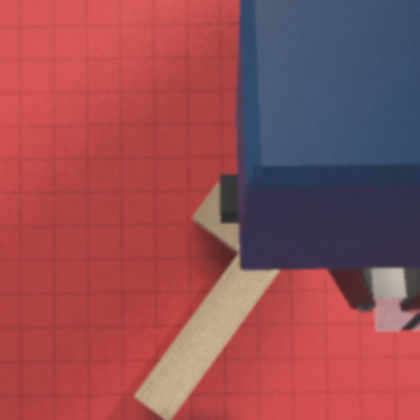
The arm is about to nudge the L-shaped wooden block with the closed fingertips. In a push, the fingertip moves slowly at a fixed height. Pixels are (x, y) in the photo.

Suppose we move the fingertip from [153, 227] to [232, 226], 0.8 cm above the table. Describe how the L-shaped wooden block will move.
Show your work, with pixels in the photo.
In the photo, it goes mostly right.
The center of mass is at [219, 297].
The push's line passes above the center of mass.
Pushing right, above the center of mass, turns it clockwise.
Answer: It slides, and turns clockwise by about 30° (seen from above).
